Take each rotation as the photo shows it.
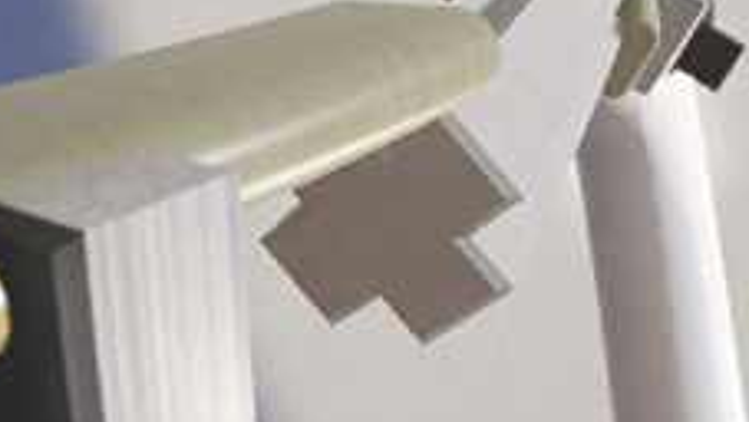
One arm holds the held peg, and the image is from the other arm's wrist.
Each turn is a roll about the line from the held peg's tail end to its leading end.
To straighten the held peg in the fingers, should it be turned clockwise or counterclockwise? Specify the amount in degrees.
Counterclockwise, 18.5°
